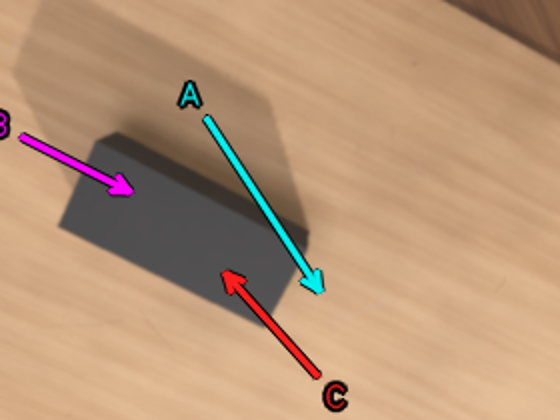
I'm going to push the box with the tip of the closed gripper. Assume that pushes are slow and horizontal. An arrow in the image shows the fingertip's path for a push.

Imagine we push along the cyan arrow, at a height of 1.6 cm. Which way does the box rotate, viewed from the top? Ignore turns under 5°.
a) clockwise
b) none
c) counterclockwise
a

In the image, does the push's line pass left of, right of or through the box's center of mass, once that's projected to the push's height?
Right of it

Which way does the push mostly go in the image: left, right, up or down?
down
